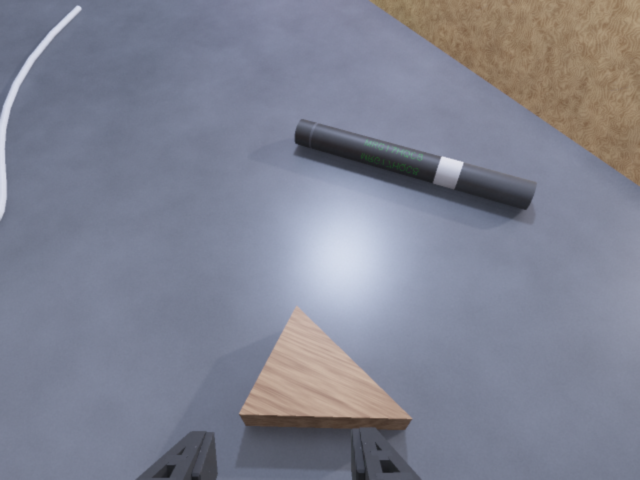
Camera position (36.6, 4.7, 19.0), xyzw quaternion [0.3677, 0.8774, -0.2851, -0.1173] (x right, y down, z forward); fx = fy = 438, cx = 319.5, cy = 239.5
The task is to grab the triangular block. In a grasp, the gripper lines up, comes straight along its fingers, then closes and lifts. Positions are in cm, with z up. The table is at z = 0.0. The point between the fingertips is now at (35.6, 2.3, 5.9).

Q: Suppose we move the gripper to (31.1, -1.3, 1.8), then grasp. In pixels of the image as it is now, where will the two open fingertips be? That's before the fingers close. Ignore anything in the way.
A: (267, 323) and (353, 321)

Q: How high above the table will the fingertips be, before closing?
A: 1.8 cm

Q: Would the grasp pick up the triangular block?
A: No
